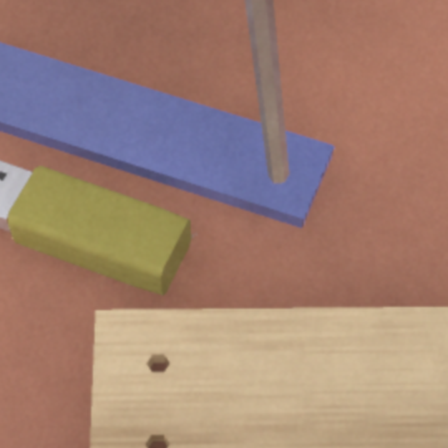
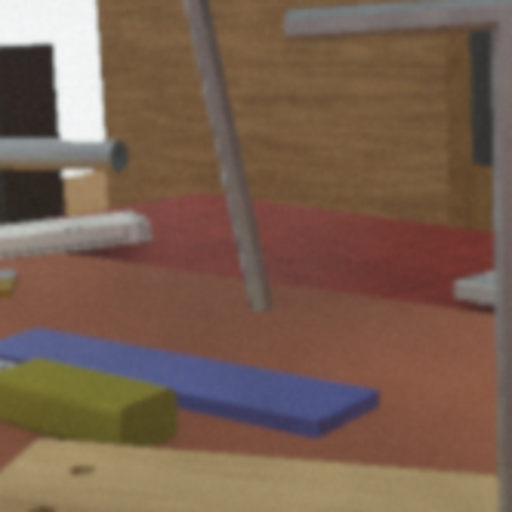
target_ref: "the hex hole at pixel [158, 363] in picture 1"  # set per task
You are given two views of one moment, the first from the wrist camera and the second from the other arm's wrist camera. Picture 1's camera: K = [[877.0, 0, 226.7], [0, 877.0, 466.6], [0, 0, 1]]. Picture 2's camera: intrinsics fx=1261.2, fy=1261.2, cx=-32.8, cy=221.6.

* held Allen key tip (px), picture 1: x=278, y=175
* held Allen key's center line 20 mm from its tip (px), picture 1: x=270, y=99
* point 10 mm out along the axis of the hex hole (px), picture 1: x=154, y=336
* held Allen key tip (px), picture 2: x=262, y=308
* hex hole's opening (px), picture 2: x=82, y=470
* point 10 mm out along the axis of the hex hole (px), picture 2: x=77, y=406
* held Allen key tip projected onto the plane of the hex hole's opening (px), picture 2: x=267, y=422
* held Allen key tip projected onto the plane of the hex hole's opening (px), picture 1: x=272, y=240

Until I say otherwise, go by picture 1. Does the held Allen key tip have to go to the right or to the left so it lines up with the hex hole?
left

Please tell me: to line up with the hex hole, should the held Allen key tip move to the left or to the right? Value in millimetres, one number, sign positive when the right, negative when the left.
-21.3

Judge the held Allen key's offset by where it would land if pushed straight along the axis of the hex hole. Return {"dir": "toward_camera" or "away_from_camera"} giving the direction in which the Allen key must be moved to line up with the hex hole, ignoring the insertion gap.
{"dir": "toward_camera"}

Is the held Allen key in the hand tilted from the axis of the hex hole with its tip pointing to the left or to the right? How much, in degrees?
8° right

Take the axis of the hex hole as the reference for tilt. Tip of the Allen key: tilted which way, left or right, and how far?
8° to the right

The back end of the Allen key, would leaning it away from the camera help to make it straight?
Yes

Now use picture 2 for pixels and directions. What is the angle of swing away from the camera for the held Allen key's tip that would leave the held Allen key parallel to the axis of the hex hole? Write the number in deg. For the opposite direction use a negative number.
-3

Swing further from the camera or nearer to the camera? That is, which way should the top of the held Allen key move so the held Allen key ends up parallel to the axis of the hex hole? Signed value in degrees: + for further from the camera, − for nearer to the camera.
+3
